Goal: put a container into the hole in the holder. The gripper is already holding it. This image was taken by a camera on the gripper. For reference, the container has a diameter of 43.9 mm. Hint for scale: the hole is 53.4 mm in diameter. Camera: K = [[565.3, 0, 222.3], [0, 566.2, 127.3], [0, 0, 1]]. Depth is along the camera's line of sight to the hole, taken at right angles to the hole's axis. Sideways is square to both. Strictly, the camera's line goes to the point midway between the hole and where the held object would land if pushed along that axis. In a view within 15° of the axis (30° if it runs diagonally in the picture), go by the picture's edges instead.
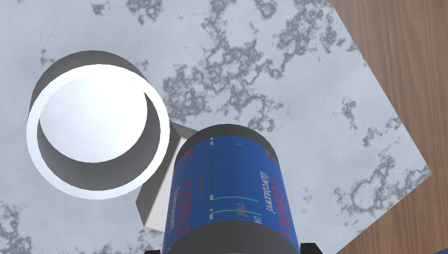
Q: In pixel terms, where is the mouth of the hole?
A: (100, 134)
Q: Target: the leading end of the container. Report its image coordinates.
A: (226, 170)
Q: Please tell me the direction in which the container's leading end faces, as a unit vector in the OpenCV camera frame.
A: [-0.02, -0.39, 0.92]
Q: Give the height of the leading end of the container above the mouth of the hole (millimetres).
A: 31.2 mm
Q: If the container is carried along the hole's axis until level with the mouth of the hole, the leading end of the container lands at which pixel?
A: (207, 147)
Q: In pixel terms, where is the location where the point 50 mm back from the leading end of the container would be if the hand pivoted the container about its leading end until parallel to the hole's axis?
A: (268, 220)
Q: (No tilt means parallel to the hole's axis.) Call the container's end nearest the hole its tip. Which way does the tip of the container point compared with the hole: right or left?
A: Right
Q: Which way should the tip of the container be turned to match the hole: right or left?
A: Left
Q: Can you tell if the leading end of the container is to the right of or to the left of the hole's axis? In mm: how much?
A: Right, 38.6 mm
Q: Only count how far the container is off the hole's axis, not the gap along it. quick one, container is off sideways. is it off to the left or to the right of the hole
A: to the right
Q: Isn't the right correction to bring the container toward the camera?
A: Yes
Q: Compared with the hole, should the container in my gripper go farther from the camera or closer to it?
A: It should go closer to the camera.
